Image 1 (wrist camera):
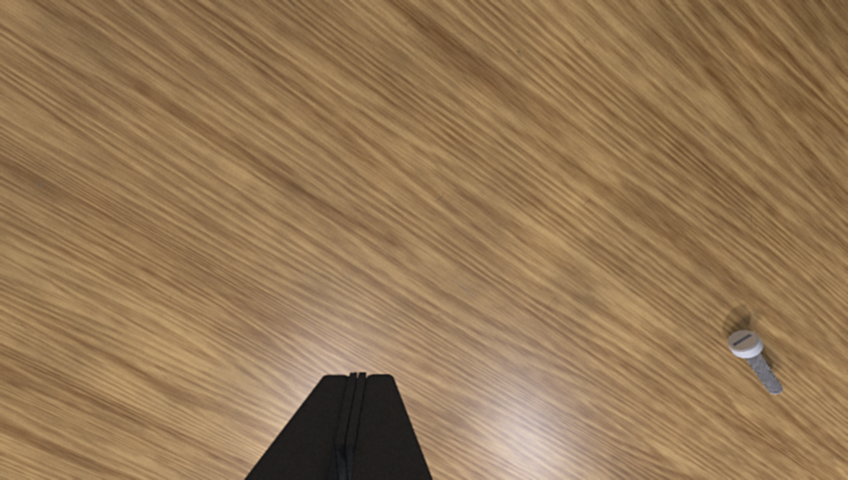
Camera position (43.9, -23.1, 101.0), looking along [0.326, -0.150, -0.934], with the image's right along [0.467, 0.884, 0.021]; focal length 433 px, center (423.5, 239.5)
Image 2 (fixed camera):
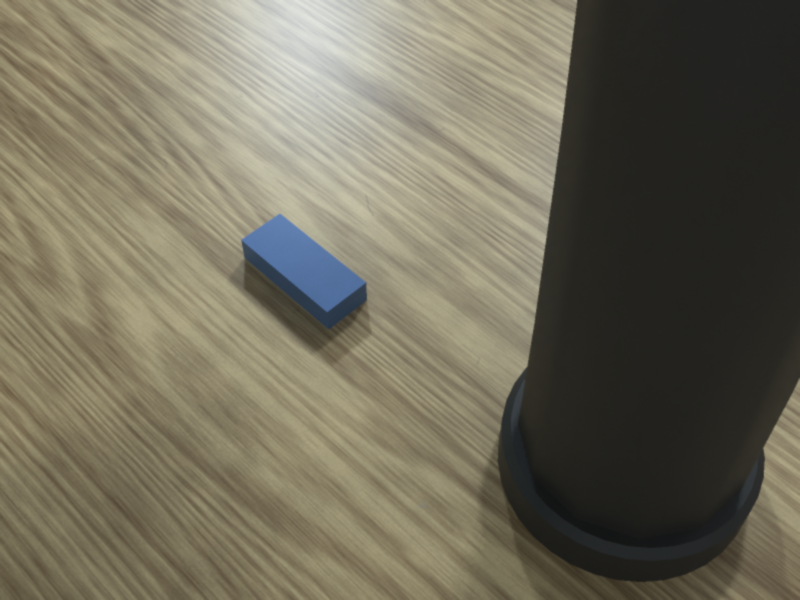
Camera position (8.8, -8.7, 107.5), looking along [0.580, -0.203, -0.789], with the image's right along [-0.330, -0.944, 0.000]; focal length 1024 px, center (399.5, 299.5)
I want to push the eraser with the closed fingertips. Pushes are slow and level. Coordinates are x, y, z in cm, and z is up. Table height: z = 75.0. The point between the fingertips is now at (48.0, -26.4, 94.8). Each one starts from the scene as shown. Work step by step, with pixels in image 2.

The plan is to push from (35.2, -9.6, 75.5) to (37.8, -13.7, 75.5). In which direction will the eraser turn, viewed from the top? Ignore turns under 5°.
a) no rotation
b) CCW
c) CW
Center of mass: (303, 269)
Path: (201, 295) to (283, 223)
Looking along the push, its line passes 2.4 cm left of the center of mass.
Pushing on the left turns it clockwise.
Answer: c

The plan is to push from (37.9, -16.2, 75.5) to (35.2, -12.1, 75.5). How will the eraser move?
Center of mass: (303, 269)
Path: (340, 207) to (263, 278)
Looking along the push, its line passes 1.0 cm right of the center of mass.
Pushing on the right turns it counterclockwise.
Answer: It slides, and turns counterclockwise by about 55° (seen from above).

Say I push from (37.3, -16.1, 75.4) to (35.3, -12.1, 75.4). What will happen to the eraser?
Center of mass: (303, 269)
Path: (342, 218) to (260, 276)
Looking along the push, its line passes 1.0 cm right of the center of mass.
Pushing on the right turns it counterclockwise.
Answer: It slides, and turns counterclockwise by about 55° (seen from above).

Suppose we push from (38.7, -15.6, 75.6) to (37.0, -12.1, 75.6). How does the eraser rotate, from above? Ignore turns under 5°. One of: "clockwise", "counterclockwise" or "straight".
Center of mass: (303, 269)
Path: (320, 195) to (252, 242)
Looking along the push, its line passes 2.5 cm right of the center of mass.
Pushing on the right turns it counterclockwise.
Answer: counterclockwise

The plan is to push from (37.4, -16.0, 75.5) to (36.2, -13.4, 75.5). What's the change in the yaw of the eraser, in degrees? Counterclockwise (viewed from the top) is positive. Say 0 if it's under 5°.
Center of mass: (303, 269)
Path: (338, 217) to (288, 252)
Looking along the push, its line passes 1.2 cm right of the center of mass.
Pushing on the right turns it counterclockwise.
Answer: 27
